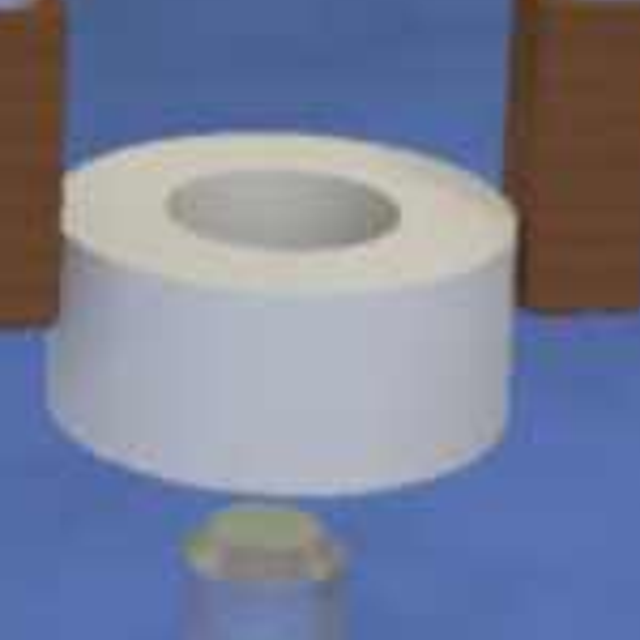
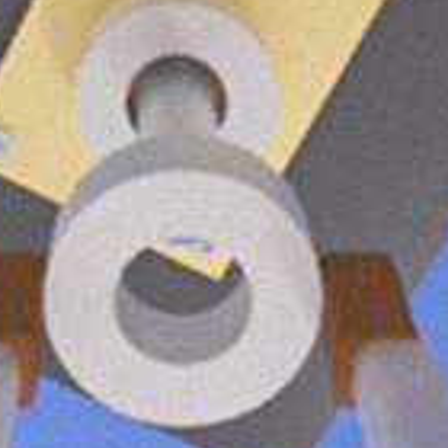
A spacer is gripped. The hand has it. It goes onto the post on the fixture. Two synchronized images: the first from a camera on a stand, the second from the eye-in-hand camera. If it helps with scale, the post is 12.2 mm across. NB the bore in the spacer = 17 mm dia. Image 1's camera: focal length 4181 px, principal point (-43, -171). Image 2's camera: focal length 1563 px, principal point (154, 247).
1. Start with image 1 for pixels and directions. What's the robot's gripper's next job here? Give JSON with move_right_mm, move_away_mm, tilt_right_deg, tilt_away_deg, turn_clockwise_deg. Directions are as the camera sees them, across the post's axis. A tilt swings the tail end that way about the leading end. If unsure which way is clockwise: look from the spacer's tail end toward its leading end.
{"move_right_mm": -0.3, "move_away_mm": 2.2, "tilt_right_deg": 0, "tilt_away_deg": 0, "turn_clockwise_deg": 0}
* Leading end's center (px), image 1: (275, 405)
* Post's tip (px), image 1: (265, 526)
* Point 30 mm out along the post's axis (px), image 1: (282, 142)
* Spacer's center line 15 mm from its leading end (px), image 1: (283, 210)
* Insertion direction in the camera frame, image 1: [-0.02, 0.97, 0.26]
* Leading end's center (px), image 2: (181, 255)
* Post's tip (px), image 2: (181, 210)
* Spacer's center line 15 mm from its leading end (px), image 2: (182, 302)
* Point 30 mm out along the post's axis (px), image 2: (185, 301)
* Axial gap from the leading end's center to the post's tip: 10.6 mm
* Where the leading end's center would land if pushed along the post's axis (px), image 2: (180, 225)
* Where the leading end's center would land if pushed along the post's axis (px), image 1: (269, 538)
